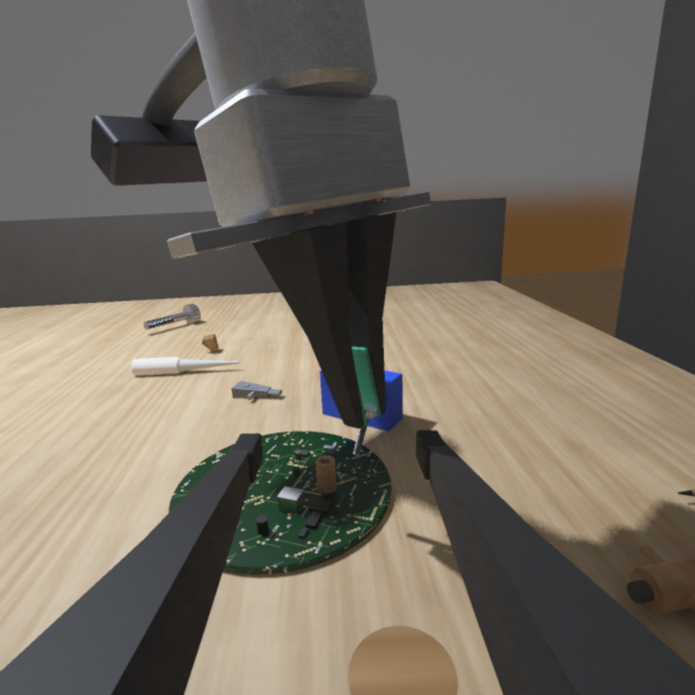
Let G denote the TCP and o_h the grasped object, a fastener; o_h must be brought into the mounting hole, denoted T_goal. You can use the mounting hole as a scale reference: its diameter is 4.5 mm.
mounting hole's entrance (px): (325, 460)
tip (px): (356, 453)
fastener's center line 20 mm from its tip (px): (367, 414)
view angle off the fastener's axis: 54.2 degrees
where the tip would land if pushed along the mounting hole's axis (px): (357, 481)
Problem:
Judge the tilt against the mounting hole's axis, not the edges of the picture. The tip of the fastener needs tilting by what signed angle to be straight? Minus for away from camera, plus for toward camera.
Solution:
+6.1°
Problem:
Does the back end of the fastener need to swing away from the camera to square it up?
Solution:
Yes
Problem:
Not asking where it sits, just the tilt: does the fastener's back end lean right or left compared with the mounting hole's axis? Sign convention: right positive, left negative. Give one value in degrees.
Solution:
14.2
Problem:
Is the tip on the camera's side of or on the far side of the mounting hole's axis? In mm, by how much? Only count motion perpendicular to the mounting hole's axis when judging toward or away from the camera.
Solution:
camera's side, 18.2 mm
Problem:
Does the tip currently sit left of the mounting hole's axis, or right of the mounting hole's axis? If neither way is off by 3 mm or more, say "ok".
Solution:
right
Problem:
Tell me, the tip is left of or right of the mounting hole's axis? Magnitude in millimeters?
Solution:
right, 14.6 mm
